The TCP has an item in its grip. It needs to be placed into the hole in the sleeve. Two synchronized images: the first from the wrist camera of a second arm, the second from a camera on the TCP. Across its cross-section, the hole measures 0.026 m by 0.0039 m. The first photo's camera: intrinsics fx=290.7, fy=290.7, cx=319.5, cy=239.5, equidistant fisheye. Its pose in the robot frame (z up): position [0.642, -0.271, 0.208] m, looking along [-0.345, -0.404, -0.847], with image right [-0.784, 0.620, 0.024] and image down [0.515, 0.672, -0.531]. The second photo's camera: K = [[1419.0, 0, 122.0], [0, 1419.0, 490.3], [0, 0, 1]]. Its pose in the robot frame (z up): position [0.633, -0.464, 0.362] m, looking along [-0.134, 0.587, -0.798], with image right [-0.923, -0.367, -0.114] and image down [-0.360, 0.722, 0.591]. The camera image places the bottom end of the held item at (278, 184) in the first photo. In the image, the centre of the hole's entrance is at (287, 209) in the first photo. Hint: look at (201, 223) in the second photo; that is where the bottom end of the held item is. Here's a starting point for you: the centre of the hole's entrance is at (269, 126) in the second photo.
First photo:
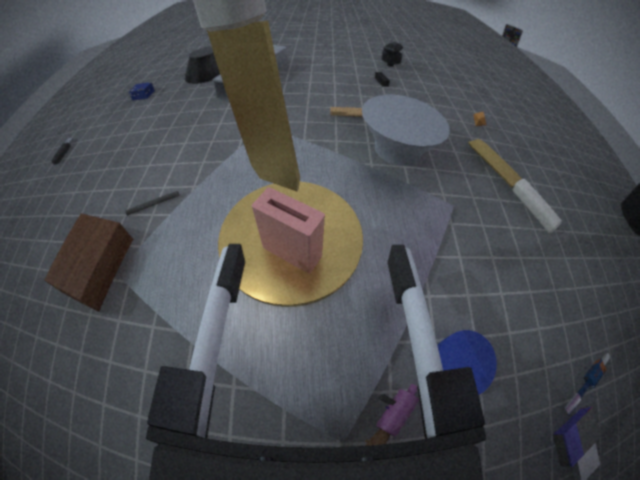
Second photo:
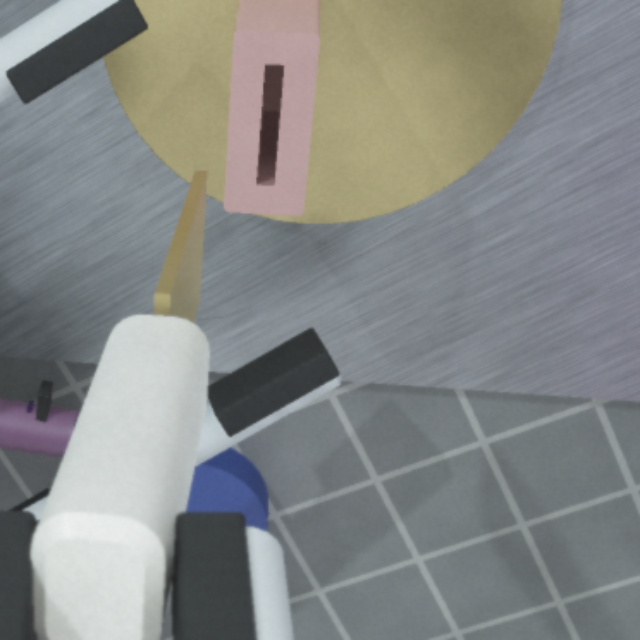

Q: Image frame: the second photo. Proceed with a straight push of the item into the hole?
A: Not yet. Swing the item's back end 8° away from the viewer, pivoting on its tip. Shift the item 11.1 mm to the right and 6.5 mm toward the viewer. Then guide it straight in.
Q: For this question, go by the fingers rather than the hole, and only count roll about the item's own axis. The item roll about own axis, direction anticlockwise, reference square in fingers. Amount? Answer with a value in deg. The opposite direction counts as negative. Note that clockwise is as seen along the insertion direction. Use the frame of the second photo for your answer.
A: -1
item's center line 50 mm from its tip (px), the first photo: (248, 78)
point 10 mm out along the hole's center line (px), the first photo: (286, 198)
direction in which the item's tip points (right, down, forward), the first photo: [0.10, 0.57, 0.82]
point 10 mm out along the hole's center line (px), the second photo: (268, 146)
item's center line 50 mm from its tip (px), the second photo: (173, 322)
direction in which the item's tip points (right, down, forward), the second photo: [0.14, -0.48, 0.87]
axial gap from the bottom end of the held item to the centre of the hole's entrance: 34.5 mm
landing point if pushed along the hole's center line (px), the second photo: (212, 150)
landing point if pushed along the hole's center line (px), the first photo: (284, 228)
